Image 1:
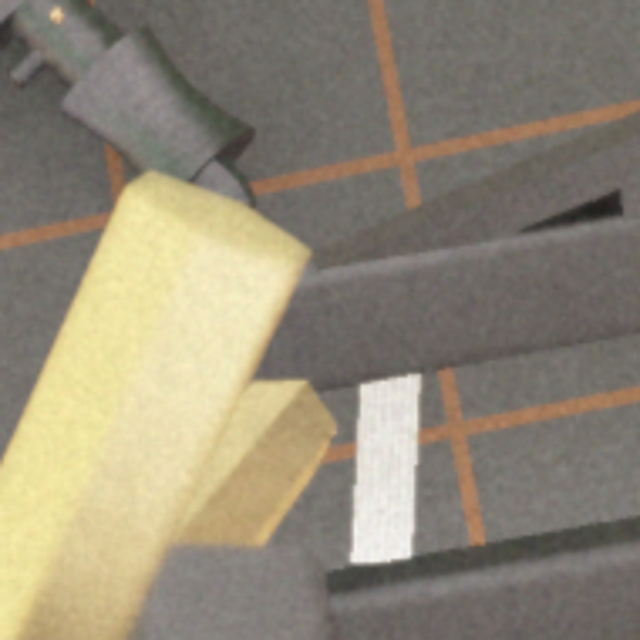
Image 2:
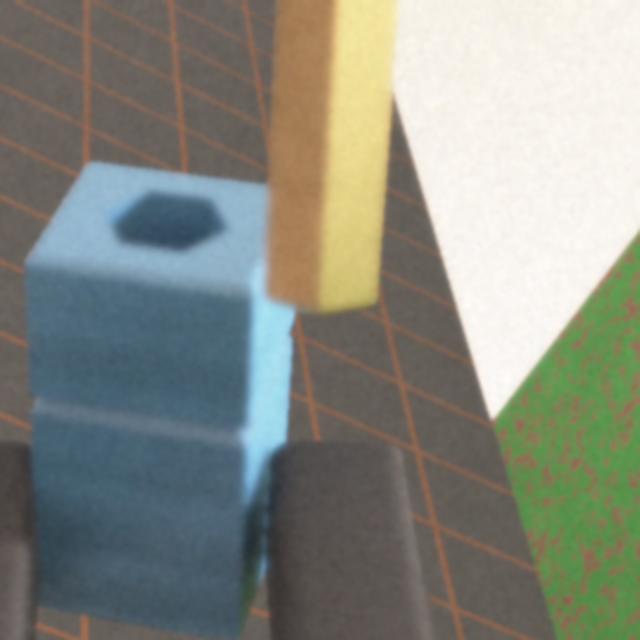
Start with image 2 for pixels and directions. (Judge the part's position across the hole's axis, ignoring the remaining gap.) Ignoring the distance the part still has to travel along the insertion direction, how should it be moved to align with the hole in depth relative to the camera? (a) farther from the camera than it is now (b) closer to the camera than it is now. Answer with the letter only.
a
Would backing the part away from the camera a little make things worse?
No
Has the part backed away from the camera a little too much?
No
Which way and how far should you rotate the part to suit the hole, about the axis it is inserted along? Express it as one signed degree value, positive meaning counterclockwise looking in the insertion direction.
+20°
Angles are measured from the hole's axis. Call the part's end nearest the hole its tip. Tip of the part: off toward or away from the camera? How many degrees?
Toward, 12°
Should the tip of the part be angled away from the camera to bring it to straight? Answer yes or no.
yes
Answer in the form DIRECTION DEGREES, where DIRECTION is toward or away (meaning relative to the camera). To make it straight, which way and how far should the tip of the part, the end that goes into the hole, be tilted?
away 12
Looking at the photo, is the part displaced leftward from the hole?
No
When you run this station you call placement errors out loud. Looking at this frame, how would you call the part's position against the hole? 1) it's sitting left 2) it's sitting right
2
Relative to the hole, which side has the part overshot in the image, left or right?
Right
